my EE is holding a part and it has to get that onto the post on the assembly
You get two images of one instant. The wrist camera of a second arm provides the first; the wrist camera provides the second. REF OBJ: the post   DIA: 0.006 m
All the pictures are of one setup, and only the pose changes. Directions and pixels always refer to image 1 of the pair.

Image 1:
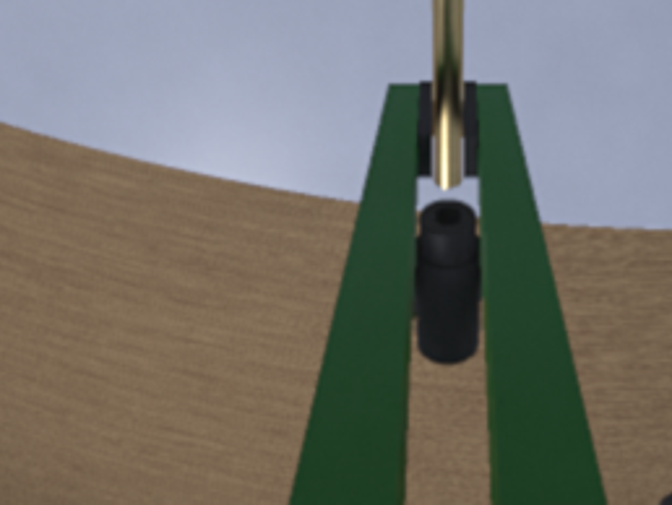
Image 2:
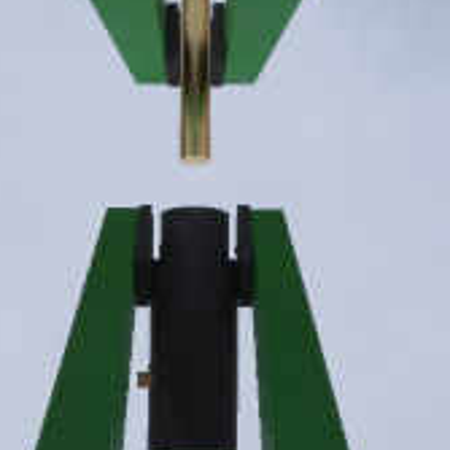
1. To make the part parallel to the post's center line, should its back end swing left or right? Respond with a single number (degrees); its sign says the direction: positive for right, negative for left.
0
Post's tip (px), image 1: [448, 179]

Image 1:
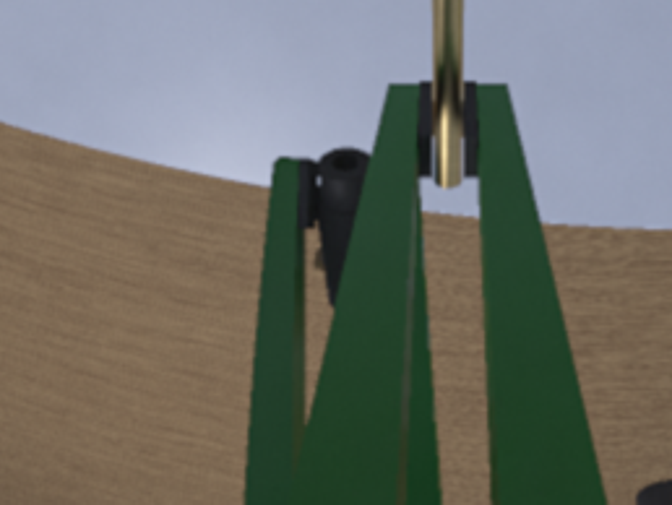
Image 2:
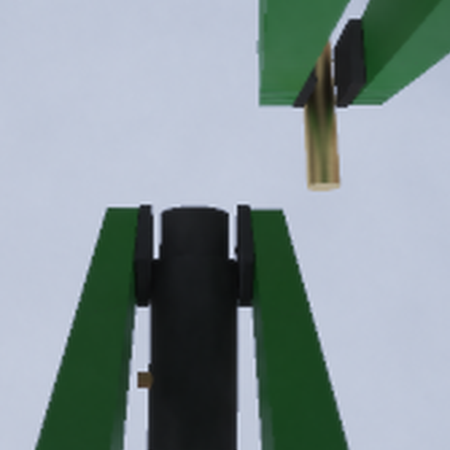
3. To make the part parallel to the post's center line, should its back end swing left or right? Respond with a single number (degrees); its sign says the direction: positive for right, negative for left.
0
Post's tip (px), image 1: [448, 179]

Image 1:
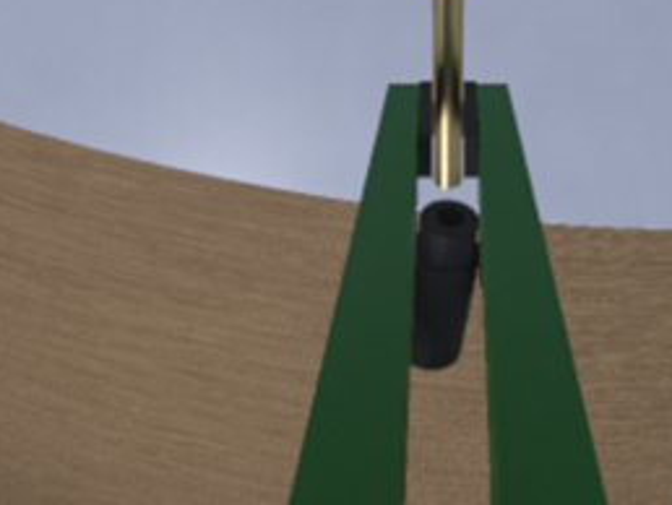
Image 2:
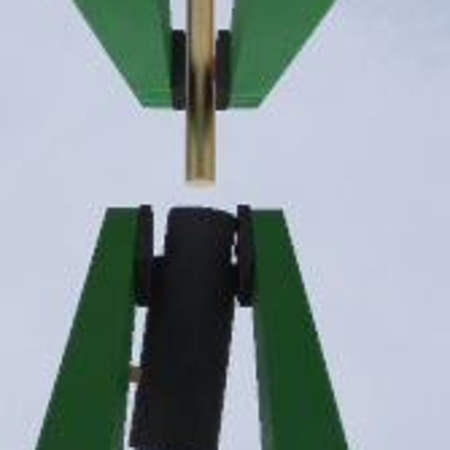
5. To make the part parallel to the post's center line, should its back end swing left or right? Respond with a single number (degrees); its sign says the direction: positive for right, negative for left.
6
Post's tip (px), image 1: [448, 179]

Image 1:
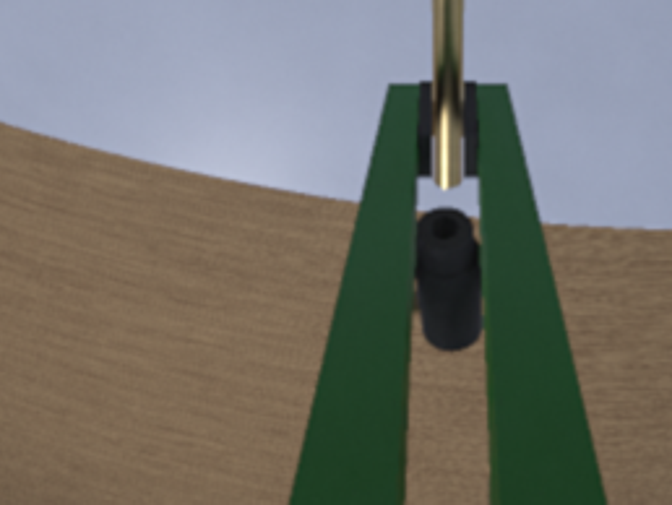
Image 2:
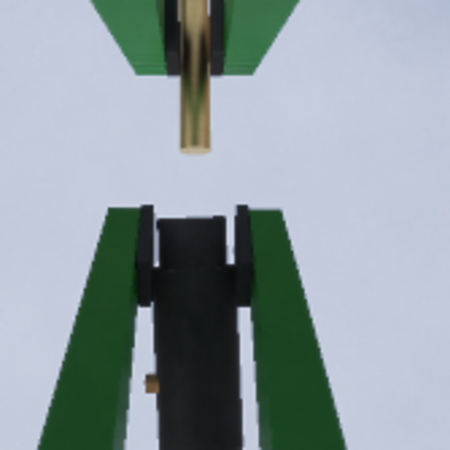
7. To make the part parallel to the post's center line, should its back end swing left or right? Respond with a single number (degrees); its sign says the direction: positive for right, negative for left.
-3
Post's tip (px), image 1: [448, 179]

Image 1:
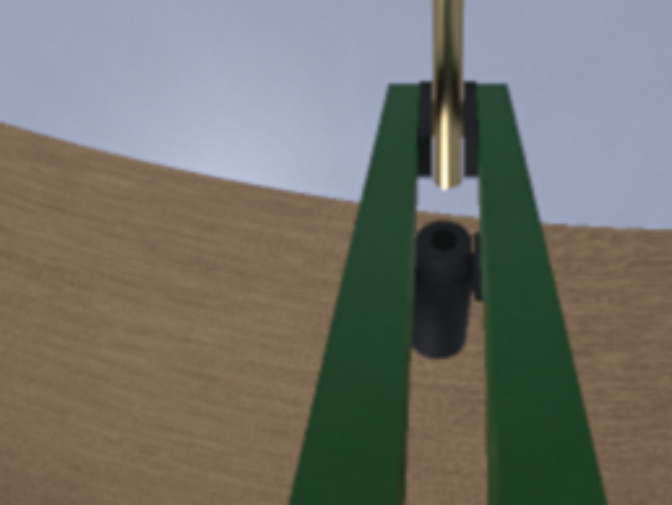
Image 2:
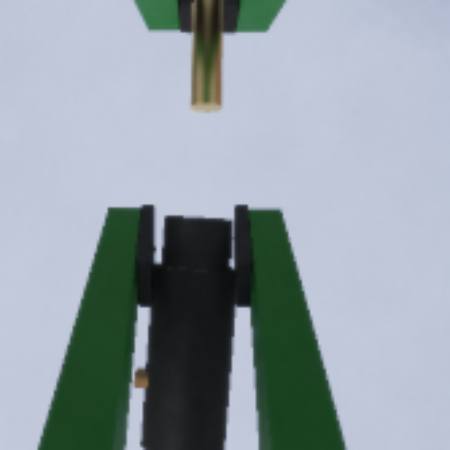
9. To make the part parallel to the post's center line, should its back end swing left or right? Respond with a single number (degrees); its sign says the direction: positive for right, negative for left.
2
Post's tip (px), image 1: [448, 179]
